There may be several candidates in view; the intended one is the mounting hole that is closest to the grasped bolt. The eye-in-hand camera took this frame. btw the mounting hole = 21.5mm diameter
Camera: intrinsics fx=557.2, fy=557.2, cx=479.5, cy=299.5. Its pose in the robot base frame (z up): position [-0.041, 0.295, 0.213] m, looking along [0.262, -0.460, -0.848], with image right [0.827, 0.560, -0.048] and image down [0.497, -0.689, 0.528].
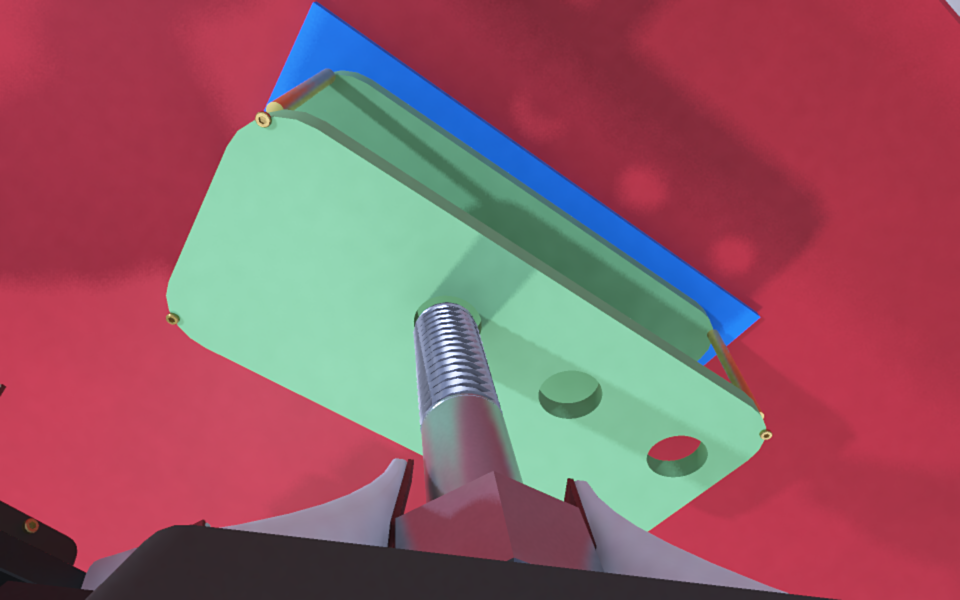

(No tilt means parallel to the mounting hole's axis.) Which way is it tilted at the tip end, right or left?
left
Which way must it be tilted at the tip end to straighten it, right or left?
right
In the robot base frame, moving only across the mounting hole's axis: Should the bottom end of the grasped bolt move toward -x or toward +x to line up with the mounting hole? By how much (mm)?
0.2 mm +x
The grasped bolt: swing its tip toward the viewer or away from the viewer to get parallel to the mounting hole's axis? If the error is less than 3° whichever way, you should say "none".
Toward
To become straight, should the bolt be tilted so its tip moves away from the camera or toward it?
It should be tilted so its tip moves toward the camera.
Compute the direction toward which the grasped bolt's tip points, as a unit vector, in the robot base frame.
[-0.08, -0.21, -0.97]
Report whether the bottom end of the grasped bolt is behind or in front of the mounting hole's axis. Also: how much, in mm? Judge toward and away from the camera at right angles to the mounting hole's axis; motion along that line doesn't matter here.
0.5 mm behind
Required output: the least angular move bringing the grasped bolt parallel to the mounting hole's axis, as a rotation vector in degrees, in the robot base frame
[12, -5, 0]
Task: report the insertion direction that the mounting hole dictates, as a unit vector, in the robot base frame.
[0.00, 0.00, -1.00]
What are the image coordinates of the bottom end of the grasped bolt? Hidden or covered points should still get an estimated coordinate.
(445, 329)
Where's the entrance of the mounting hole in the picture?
(447, 324)
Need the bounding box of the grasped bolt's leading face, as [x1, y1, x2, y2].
[416, 303, 474, 354]
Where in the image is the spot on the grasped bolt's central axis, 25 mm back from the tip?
(453, 372)
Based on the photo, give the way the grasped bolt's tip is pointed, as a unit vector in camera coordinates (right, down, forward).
[-0.14, -0.41, 0.90]
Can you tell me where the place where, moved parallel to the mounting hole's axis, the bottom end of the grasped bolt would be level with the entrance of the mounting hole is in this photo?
(446, 325)
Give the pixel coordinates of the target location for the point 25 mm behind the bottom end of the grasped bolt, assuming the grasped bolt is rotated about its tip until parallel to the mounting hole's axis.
(436, 382)
